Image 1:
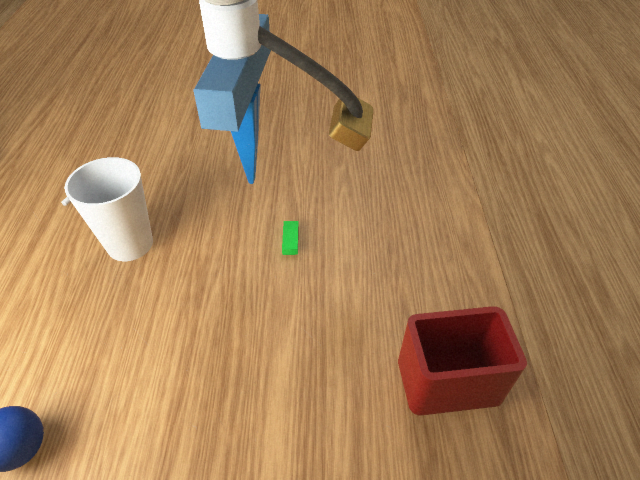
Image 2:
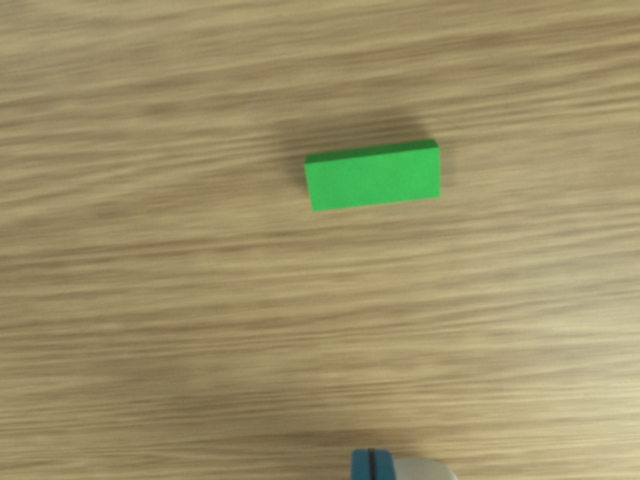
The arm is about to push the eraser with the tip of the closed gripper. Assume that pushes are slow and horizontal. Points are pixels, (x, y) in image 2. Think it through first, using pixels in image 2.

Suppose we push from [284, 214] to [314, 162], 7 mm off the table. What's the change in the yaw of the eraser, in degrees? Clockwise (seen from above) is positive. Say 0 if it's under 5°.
Center of mass: [372, 175]
Looking along the push, its line passes 22 mm left of the center of mass.
Pushing on the left turns it clockwise.
Answer: 19
